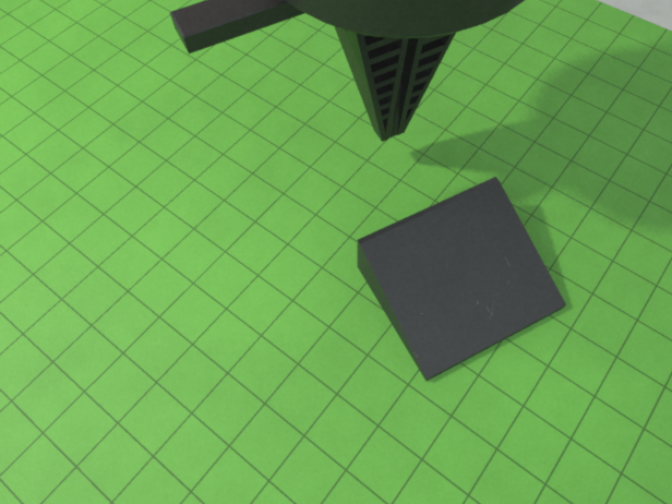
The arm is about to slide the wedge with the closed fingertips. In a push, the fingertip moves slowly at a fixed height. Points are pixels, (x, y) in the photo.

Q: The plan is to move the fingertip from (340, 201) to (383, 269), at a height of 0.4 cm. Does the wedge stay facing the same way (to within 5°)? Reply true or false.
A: false
